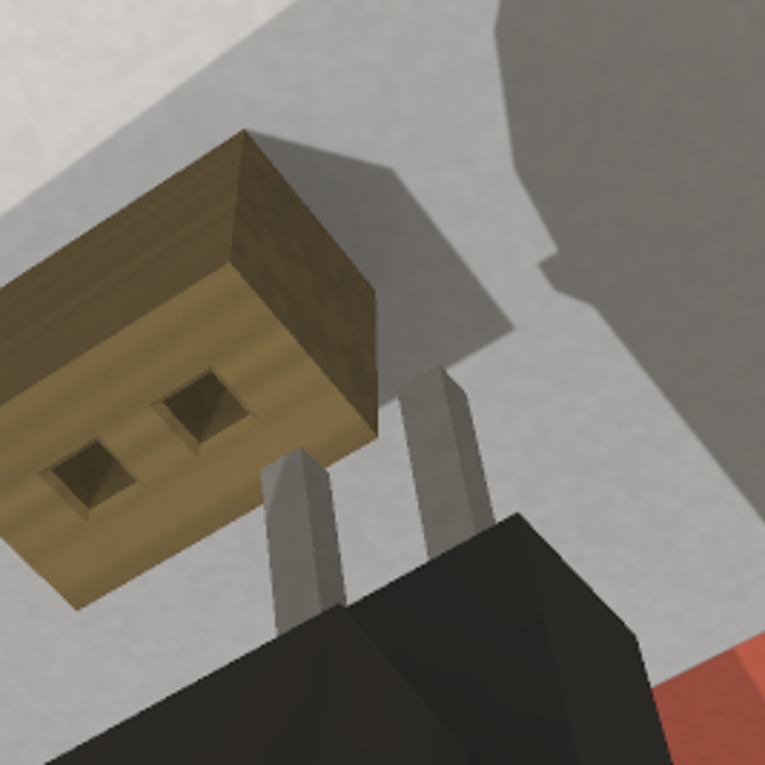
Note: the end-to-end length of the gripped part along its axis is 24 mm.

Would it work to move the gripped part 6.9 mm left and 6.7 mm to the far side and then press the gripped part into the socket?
Not yet. Tilt the gripped part's back end 7° left and 7° to the near side, pivoting on its tip. Then make that move, and slide it straight in.
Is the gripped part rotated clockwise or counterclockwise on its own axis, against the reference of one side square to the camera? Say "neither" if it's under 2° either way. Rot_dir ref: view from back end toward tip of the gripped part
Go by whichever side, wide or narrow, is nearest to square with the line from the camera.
counterclockwise
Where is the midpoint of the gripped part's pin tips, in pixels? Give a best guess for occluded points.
x=362, y=432
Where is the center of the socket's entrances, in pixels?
x=148, y=447
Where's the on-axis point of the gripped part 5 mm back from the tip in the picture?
x=381, y=550
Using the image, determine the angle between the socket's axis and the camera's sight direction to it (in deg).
36°
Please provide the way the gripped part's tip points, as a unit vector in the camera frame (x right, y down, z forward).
[-0.10, -0.64, 0.76]
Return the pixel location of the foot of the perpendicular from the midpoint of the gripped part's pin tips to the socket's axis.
x=127, y=586
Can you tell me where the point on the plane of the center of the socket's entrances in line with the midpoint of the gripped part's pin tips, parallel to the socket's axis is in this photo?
x=361, y=301
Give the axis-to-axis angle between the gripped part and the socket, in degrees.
10°
